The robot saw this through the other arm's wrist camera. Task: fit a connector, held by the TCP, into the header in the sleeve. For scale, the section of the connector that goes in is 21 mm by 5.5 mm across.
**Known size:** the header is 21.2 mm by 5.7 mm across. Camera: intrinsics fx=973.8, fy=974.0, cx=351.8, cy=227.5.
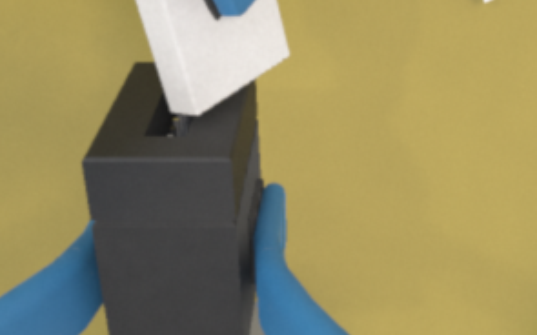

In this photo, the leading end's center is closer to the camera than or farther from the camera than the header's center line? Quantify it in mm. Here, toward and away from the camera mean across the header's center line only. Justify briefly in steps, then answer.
Leading end at (232, 83), header at (177, 104)
Gap along the axis ≈ 1.7 mm
Pushed straight in, it lands at (233, 94)
Its miss has a component of 7.0 px farther from the camera
Scale that way ≈ 2.72 px/mm
Offset = 7.0 / 2.72 = 2.6 mm
Final answer: farther, 2.6 mm
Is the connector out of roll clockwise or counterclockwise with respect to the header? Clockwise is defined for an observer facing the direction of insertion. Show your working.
Across its leading end, its midline runs from (183, 115) to (277, 54)
Matched to the header, that would run from (224, 113) to (240, 57)
So it's rolled about 35° clockwise
Final answer: clockwise
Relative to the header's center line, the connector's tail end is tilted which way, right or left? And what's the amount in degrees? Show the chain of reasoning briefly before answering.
Leading end at (232, 83)
10 mm back along its center line: (214, 17)
If it were straight, that would be at (228, 16)
The difference has a component of 13.7 px left
At about 7.22 px/mm, that's 13.7 / 7.22 = 1.9 mm
Its tail end leans asin(1.9 / 10) = 11° that way, so its leading end points right
Final answer: left, 11 deg
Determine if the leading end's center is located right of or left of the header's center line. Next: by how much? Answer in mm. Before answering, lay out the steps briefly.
Leading end at (232, 83), header at (177, 104)
Gap along the axis ≈ 1.7 mm
Pushed straight in, it lands at (233, 94)
Its miss has a component of 57.0 px right
Scale that way ≈ 7.03 px/mm
Offset = 57.0 / 7.03 = 8.1 mm
Final answer: right, 8.1 mm
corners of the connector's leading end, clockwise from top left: (169, 113), (263, 53), (291, 55), (198, 117)
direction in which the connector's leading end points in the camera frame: [0.19, 0.84, 0.50]
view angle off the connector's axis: 70 deg
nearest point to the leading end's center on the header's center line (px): (176, 93)
